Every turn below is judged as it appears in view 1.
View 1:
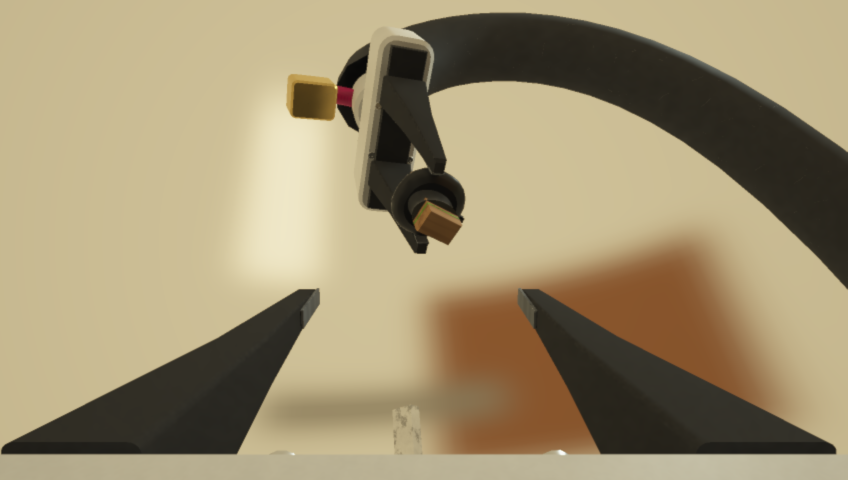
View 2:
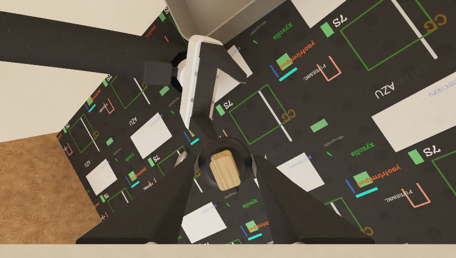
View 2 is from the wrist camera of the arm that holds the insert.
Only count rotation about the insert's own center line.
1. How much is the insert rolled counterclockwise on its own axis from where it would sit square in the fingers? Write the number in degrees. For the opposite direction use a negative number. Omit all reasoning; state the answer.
-22
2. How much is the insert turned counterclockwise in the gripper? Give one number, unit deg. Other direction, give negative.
-22
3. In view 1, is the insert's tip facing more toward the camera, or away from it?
toward
